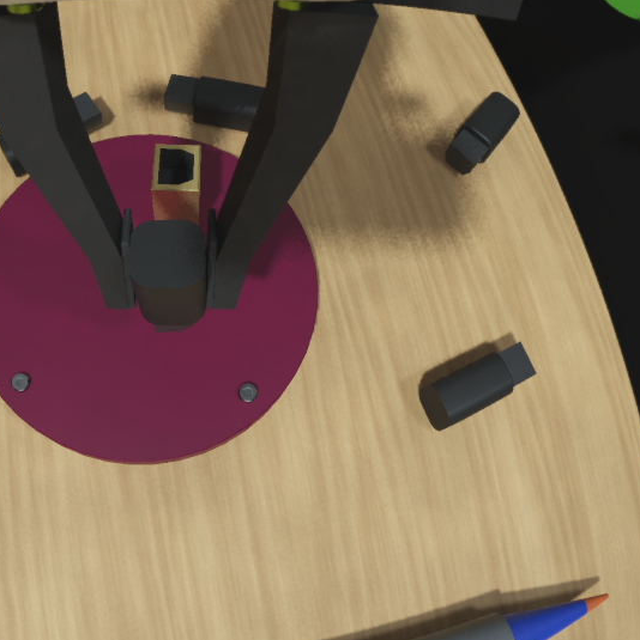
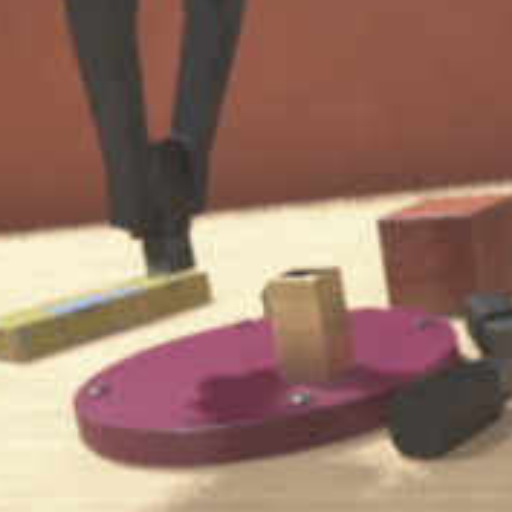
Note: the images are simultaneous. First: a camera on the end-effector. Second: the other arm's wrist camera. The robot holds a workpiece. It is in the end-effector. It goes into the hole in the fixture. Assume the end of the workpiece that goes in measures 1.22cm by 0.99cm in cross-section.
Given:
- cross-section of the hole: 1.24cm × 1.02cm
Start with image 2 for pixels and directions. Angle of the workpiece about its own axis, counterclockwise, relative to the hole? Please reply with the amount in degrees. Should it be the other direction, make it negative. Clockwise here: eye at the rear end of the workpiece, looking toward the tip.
2
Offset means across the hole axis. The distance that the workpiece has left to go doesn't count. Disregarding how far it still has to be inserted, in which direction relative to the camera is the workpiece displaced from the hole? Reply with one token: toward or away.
away
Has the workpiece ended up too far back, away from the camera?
Yes
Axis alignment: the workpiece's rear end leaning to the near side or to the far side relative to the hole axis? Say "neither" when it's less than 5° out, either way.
neither
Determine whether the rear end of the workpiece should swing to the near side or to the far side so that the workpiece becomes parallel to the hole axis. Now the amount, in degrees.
near side, 2°
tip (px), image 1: (175,309)
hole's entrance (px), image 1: (176,166)
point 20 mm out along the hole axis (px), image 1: (174,126)
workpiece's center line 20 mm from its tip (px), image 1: (171,282)
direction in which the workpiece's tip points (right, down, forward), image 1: [0.03, 0.34, 0.94]
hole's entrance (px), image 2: (302,273)
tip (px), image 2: (170,272)
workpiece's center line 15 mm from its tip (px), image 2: (159,221)
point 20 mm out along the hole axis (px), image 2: (290,199)
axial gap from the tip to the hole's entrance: 1.8 mm
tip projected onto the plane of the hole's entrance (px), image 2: (171,278)
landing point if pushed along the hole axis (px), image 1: (175,312)
